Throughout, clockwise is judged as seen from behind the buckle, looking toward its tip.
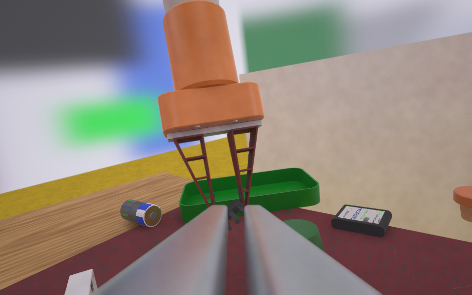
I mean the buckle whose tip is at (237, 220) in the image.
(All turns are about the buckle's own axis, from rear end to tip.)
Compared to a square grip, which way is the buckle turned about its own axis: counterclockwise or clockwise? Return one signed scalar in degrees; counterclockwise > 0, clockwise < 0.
-30
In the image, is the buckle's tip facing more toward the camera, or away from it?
toward
